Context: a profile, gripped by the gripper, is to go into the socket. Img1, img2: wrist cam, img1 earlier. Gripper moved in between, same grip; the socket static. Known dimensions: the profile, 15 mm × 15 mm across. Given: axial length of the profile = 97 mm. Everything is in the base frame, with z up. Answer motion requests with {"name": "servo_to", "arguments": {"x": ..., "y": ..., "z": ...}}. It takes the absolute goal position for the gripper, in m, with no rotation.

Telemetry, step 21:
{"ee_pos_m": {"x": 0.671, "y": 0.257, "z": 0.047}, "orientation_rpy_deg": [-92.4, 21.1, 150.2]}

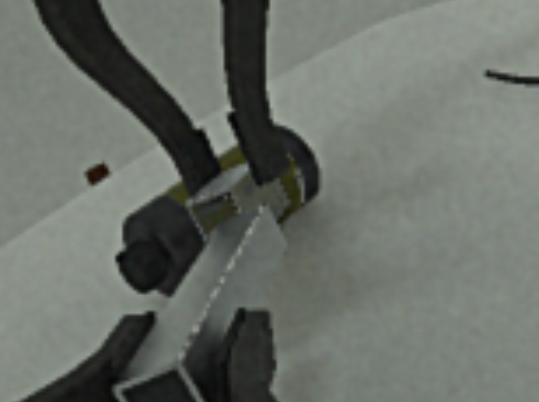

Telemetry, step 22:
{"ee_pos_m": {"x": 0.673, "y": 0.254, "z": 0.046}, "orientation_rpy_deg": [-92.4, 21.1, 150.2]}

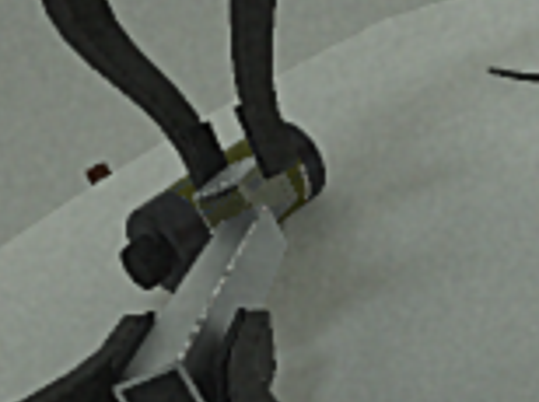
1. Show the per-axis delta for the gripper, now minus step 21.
{"x": 0.002, "y": -0.003, "z": -0.001}
